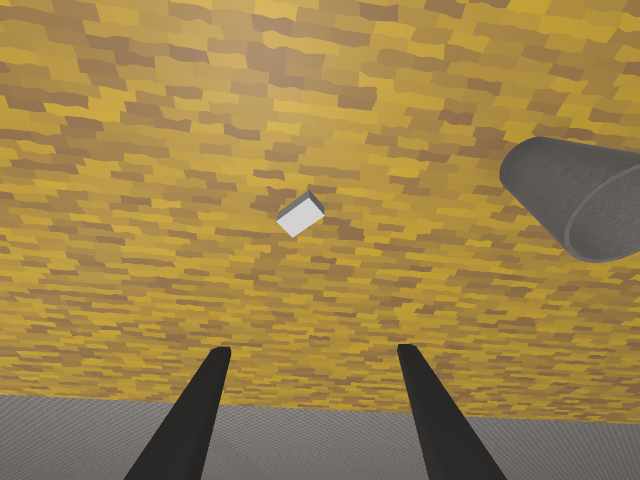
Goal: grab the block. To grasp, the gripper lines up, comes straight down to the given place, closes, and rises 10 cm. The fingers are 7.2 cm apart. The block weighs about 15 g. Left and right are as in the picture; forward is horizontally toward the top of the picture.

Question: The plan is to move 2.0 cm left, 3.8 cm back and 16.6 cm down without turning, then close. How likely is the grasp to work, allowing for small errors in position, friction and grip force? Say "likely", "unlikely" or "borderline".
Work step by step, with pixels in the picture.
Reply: Open fingertips: [258, 227] and [330, 227]
Their height above the table: 0.7 cm
Way in: clear.
The fingers overlap it by 1.1 cm from their tips.
They meet a corner or a slope.
That's too steep for friction to hold.
Answer: unlikely

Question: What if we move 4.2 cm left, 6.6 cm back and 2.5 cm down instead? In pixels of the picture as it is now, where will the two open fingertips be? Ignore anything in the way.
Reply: [192, 380] and [306, 378]

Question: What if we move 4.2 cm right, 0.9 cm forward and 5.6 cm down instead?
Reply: [325, 254] and [448, 253]
